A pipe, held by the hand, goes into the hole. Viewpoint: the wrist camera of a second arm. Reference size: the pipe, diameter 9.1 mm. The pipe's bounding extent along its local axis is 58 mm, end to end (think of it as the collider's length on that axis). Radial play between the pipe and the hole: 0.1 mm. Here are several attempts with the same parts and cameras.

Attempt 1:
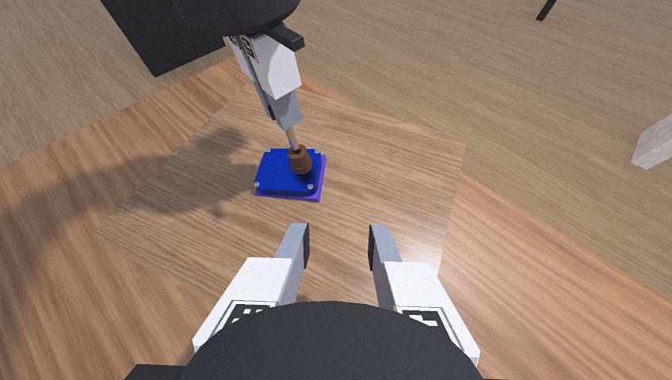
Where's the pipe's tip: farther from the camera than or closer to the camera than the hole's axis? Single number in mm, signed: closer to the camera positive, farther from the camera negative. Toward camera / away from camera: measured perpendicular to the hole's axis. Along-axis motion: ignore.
0
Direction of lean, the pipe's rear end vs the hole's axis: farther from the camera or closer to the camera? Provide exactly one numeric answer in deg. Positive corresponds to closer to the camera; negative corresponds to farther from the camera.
0
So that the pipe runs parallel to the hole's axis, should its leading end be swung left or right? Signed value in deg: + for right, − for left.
0
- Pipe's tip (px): [295, 147]
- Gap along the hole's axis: 7 mm

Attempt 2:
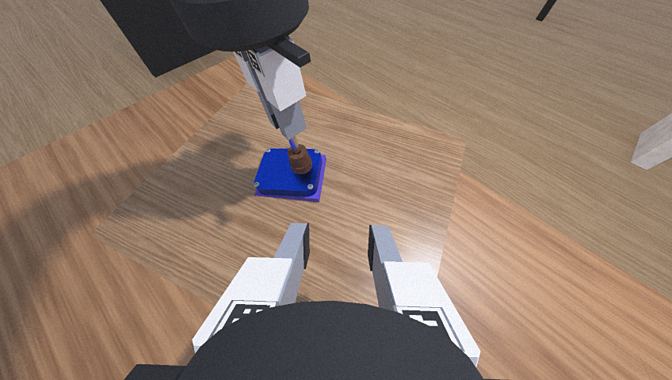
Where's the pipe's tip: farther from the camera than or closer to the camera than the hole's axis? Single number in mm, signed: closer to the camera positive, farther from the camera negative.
0
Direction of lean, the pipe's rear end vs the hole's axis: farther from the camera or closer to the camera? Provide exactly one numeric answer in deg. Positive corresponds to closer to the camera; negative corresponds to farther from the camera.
8
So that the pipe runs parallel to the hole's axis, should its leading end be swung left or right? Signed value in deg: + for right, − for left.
0
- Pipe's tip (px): [296, 150]
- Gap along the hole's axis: 2 mm

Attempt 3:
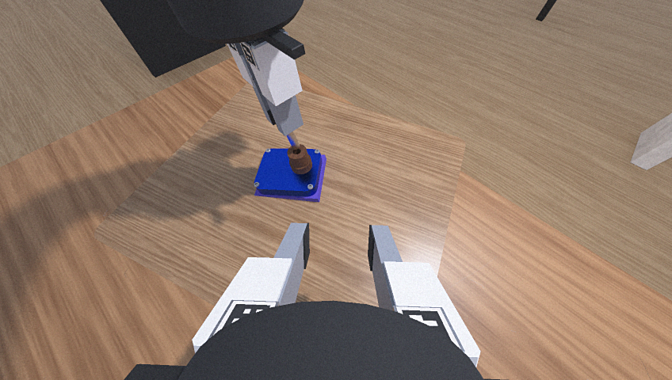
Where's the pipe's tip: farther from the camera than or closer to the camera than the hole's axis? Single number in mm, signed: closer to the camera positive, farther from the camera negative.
-2
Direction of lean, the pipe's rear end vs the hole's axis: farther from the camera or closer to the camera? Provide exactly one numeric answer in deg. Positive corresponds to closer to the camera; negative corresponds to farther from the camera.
8
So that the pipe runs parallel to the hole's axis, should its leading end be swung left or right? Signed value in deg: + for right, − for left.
-4
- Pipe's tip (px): [295, 146]
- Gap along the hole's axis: 6 mm

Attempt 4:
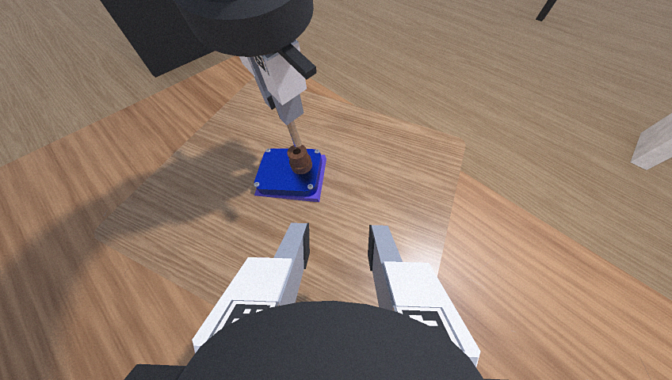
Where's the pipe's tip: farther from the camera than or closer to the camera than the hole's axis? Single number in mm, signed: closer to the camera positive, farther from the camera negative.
-2
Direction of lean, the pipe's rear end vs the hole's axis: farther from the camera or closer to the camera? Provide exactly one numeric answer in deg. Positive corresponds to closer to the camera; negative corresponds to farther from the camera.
-14
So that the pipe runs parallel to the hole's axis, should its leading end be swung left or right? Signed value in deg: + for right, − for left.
0
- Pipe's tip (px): [298, 144]
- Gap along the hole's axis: 8 mm

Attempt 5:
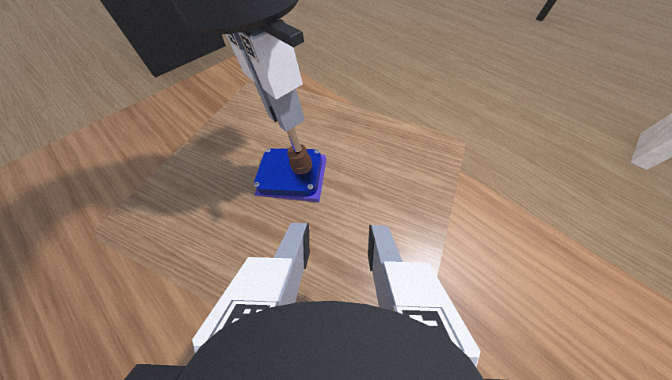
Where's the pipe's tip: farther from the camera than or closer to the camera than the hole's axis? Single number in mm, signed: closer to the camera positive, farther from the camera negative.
5
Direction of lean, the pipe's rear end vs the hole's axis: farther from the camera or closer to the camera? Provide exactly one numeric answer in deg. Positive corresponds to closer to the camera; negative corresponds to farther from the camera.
-2
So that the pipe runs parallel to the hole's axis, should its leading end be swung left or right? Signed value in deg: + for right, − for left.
-1
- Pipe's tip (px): [297, 149]
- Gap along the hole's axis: 8 mm

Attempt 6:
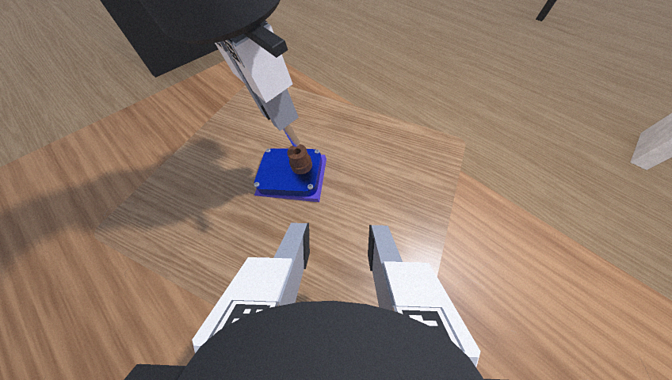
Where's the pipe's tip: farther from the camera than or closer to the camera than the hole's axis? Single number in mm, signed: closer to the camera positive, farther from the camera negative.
1
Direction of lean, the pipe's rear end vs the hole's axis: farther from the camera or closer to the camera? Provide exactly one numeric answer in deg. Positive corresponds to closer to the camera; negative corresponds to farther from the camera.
3
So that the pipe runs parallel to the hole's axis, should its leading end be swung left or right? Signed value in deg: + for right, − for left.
-8
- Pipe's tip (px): [296, 143]
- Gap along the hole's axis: 14 mm

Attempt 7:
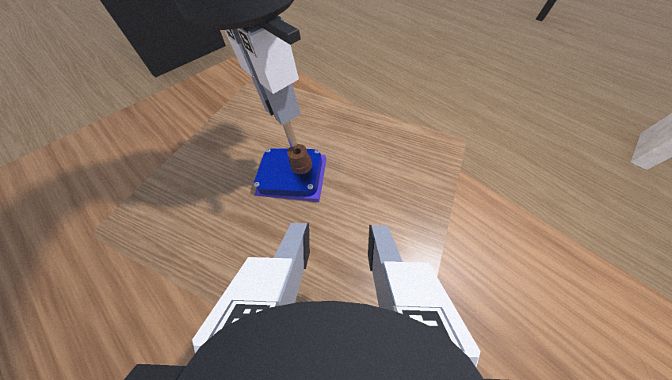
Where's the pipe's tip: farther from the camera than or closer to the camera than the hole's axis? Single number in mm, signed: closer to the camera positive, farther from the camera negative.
-5
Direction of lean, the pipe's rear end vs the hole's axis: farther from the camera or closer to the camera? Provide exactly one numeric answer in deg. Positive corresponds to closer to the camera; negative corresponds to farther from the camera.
-3
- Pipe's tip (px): [293, 143]
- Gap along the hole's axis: 8 mm

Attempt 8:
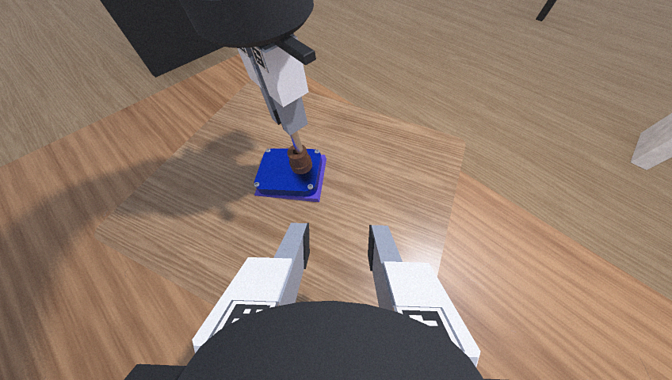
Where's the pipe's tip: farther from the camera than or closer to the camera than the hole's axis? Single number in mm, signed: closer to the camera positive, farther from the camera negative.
2
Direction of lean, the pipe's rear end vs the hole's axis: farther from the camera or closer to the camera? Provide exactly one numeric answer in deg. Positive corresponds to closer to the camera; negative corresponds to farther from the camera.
0
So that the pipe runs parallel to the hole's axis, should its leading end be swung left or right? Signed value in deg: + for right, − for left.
0
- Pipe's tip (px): [299, 150]
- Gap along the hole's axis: 2 mm
